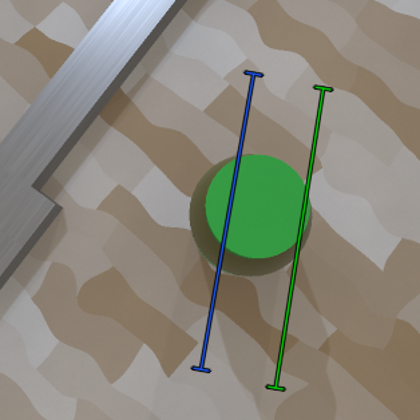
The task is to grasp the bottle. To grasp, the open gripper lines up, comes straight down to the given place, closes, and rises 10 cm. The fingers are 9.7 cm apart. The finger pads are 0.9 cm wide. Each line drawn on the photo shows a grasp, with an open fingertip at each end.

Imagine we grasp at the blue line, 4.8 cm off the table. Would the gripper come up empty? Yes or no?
No
